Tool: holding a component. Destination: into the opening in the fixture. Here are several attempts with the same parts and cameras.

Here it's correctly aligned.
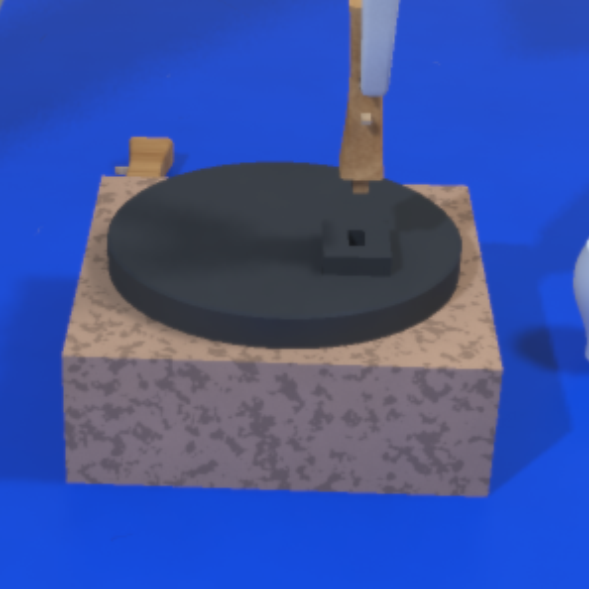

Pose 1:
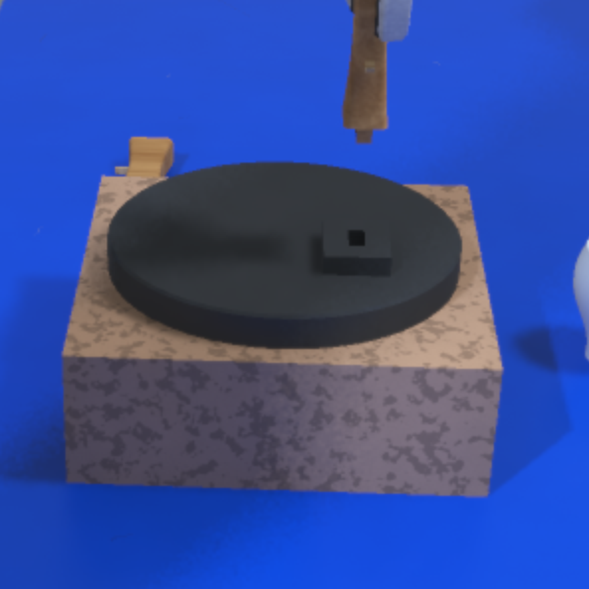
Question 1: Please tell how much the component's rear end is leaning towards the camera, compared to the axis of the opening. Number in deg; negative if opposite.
0
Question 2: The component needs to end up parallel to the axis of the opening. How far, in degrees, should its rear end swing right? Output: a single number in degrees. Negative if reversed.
0
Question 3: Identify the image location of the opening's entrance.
(356, 238)
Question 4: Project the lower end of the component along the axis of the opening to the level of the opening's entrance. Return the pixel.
(356, 238)

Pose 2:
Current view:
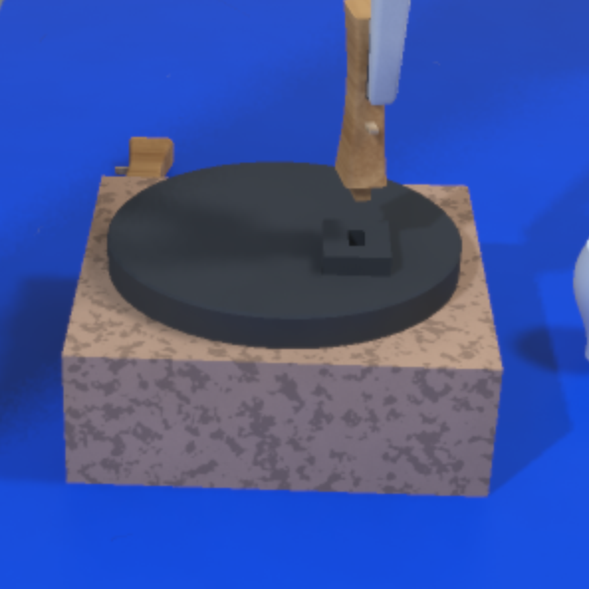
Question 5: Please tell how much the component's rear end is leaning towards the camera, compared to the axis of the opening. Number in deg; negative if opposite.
0
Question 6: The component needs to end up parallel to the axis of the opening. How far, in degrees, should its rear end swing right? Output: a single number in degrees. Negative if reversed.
0
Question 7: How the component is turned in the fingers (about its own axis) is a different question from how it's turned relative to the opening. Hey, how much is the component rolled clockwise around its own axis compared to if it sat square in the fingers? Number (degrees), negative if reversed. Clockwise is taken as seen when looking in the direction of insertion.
0
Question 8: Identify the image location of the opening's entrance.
(356, 238)
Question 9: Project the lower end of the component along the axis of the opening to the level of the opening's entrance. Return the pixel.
(356, 230)

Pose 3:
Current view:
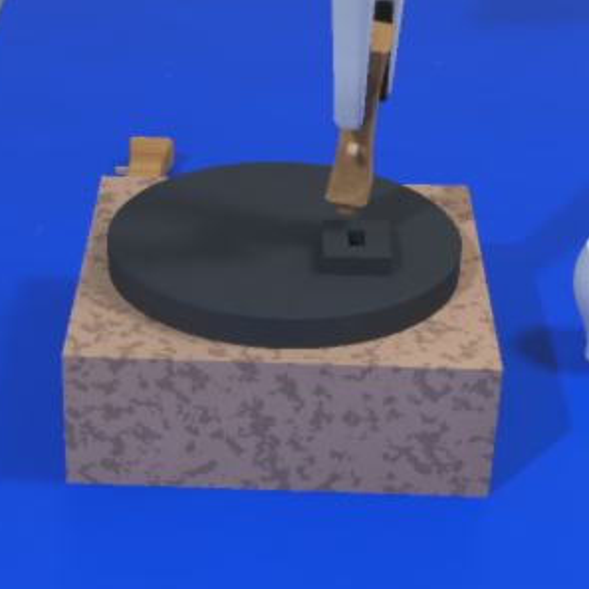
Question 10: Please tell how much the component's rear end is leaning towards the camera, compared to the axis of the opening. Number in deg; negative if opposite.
8
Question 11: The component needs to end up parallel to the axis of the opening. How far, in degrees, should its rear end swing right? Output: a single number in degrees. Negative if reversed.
-4
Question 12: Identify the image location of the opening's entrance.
(356, 238)
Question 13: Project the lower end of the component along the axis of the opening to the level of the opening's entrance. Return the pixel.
(345, 218)

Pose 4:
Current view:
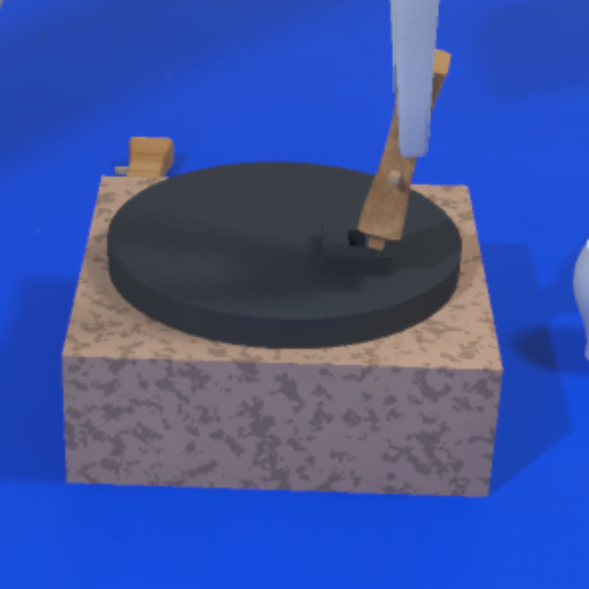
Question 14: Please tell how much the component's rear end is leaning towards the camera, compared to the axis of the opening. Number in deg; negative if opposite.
0
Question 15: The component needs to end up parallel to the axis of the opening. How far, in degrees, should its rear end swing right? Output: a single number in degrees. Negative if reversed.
-10
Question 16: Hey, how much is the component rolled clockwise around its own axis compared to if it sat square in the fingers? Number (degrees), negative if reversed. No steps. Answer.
8
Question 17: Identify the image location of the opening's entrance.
(356, 238)
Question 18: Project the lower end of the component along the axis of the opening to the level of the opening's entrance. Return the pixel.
(375, 260)
